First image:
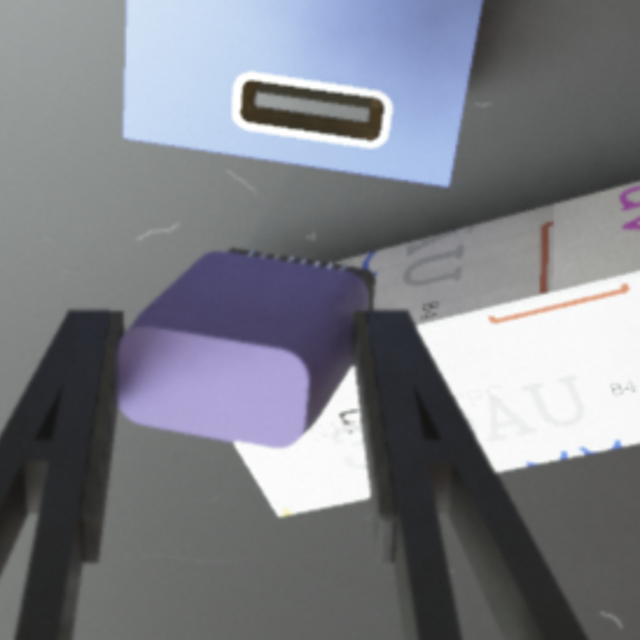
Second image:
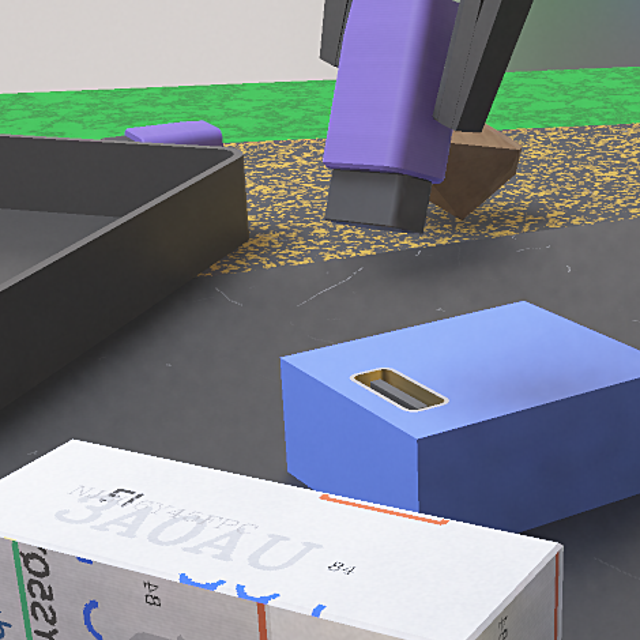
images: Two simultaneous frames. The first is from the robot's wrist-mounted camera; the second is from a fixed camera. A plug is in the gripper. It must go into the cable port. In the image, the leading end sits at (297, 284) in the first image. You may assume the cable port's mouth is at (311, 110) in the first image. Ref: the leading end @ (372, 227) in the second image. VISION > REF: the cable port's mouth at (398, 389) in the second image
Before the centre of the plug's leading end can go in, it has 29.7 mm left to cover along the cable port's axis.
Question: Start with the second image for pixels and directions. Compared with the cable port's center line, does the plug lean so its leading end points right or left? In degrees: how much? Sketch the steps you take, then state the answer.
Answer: Leading end at (372, 227)
30 mm back along its center line: (405, 35)
If it were straight, that would be at (365, 31)
The difference has a component of 40.4 px right
At about 6.52 px/mm, that's 40.4 / 6.52 = 6.2 mm
Its tail end leans asin(6.2 / 30) = 12° that way, so its leading end points left
=> Left, 12°
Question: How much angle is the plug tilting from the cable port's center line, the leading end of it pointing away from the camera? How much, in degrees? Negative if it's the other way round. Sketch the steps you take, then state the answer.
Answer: If it were straight, the plug would be seen about 74° from end-on
It's seen about 93° from end-on
Its tail end leans 93 - 74 = 19° away from the camera, so its leading end points towards the camera
=> -19
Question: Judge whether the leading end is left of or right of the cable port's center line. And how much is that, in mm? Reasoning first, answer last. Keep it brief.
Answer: Leading end at (372, 227), cable port at (398, 389)
Gap along the axis ≈ 29.7 mm
Pushed straight in, it lands at (378, 401)
Its miss has a component of 20.1 px left
Scale that way ≈ 5.91 px/mm
Offset = 20.1 / 5.91 = 3.4 mm
=> Left, 3.4 mm
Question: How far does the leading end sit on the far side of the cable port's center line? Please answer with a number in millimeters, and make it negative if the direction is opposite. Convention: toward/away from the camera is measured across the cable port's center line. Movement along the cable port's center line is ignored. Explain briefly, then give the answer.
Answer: The second image: leading end at (372, 227), cable port at (398, 389)
The first image: leading end at (297, 284), cable port at (311, 110)
Let g be the gap along the axis, d the offset away from the second image's camera, and s the offset to the right in the second image
s ≈ -3.4 mm
In the second image it looks 25.7 mm out along the axis: 0.93 g + 0.37 d = 25.7
In the first image it looks 3.2 mm across the axis (right is positive): -0.9 d + 0.44 s = 3.2
Solving: g = 29.7 mm, d = -5.2 mm
=> -5.2
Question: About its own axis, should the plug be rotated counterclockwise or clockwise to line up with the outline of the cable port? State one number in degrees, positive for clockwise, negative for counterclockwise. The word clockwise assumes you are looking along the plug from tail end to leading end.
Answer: 5
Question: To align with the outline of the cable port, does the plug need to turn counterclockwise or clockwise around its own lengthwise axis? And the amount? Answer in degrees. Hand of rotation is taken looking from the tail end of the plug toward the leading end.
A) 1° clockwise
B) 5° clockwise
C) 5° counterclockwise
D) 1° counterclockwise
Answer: B
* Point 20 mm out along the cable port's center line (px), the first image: (291, 197)
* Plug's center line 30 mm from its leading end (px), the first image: (225, 370)
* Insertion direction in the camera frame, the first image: [0.16, -0.59, 0.79]
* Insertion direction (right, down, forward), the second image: [0.01, 0.89, 0.45]
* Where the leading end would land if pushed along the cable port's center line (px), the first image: (326, 147)
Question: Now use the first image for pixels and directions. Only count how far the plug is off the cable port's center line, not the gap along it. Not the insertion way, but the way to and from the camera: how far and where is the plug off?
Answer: 5.3 mm too far from the camera
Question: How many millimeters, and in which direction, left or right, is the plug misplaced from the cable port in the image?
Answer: 3.1 mm, right
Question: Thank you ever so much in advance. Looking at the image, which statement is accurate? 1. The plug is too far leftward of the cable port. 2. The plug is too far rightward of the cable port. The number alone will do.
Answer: 2
